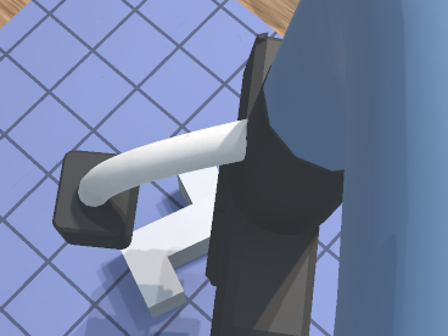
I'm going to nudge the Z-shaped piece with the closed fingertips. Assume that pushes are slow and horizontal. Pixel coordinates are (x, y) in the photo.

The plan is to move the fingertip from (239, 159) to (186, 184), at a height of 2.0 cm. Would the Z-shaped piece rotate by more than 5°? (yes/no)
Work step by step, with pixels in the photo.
In the photo, it goes mostly left.
The center of mass is at (181, 237).
The push's line passes above the center of mass.
Pushing left, above the center of mass, turns it counterclockwise.
Answer: yes
